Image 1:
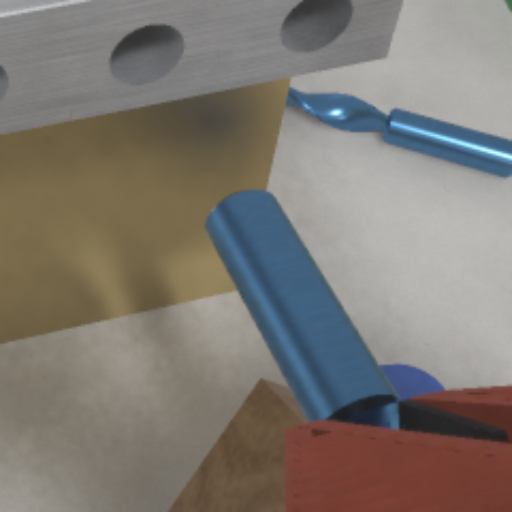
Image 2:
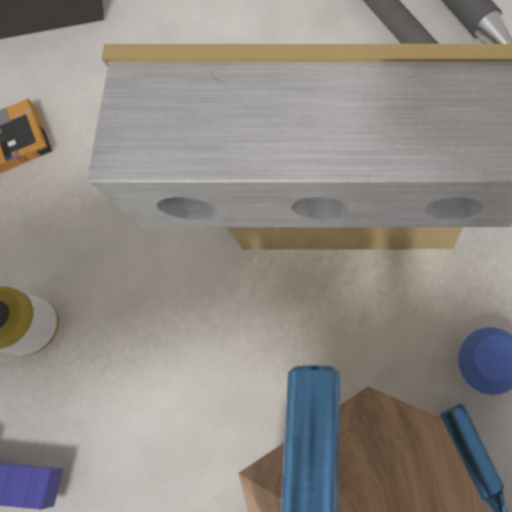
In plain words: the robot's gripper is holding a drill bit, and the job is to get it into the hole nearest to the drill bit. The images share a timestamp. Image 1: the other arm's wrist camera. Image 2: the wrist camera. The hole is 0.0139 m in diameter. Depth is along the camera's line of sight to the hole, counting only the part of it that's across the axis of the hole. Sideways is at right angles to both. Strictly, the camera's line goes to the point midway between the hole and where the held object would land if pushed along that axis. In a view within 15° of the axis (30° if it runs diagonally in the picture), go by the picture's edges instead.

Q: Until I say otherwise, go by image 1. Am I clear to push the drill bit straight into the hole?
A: Yes. It's lined up and straight, so push it straight in.
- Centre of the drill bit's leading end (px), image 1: (238, 210)
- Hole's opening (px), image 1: (146, 55)
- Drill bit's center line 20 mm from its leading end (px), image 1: (300, 318)
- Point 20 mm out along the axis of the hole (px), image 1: (191, 133)
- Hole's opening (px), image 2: (320, 208)
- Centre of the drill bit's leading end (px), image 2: (314, 367)
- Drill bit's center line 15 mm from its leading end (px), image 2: (311, 440)
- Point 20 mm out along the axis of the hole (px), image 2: (317, 289)
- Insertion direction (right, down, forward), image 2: [0.00, -0.95, 0.31]
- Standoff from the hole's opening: 3.77 cm
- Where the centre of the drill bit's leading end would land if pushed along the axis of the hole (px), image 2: (319, 207)
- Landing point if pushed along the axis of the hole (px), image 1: (146, 51)
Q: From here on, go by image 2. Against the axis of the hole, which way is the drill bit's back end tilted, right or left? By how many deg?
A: 0°
